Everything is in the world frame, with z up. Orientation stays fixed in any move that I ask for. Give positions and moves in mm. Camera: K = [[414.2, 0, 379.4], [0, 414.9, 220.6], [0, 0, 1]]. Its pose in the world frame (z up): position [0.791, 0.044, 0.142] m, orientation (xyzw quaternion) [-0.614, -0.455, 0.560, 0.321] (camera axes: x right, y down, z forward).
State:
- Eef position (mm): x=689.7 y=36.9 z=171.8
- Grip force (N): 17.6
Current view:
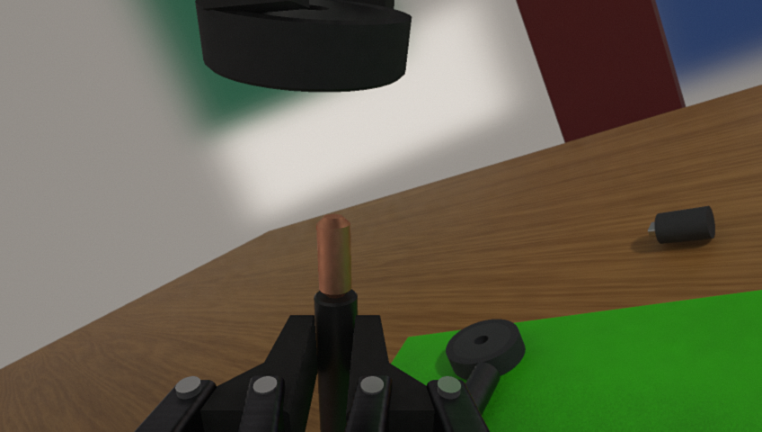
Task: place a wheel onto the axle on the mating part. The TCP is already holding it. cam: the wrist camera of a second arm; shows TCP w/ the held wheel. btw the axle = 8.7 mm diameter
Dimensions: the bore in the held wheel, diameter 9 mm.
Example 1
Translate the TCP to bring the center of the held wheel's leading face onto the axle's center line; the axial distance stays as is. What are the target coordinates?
x=690.6 y=41.2 z=169.8
